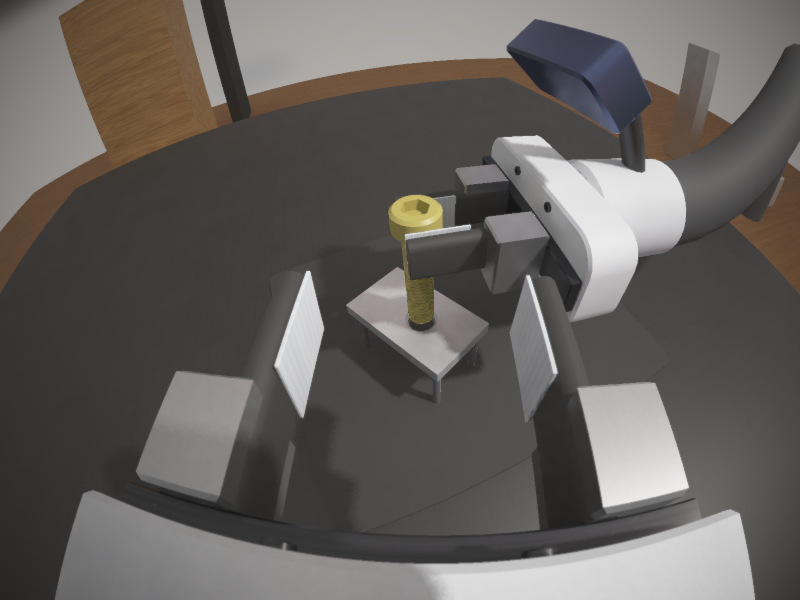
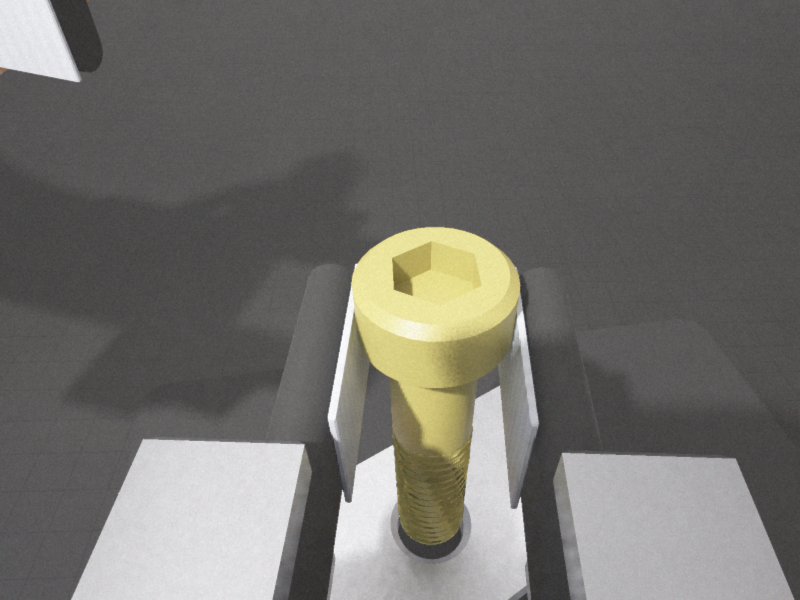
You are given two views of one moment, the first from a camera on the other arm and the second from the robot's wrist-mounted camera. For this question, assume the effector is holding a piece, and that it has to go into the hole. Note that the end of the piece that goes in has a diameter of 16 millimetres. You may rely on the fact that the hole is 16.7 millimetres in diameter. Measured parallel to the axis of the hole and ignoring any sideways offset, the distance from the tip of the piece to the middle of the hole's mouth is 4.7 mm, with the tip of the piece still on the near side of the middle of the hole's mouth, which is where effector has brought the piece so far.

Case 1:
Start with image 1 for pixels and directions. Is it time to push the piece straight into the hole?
Yes. It's lined up and straight, so slide it straight in.
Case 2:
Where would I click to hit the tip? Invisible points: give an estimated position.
(421, 314)
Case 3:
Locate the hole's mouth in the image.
(421, 318)
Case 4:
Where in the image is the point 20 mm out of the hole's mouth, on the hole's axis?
(420, 296)
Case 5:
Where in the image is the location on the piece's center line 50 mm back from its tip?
(417, 252)
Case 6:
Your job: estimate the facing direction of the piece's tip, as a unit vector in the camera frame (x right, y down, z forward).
[0.08, 0.65, 0.75]
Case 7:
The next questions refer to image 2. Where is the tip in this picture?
(430, 513)
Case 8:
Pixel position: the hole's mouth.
(430, 522)
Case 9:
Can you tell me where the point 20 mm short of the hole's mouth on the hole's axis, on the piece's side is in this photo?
(434, 482)
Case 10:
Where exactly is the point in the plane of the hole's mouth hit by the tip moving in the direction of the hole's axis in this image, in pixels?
(429, 522)
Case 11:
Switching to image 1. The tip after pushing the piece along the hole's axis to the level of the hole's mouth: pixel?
(421, 319)
